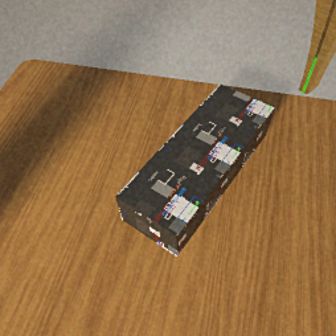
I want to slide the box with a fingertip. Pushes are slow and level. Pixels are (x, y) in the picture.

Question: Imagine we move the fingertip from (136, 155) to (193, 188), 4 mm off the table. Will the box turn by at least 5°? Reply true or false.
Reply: true
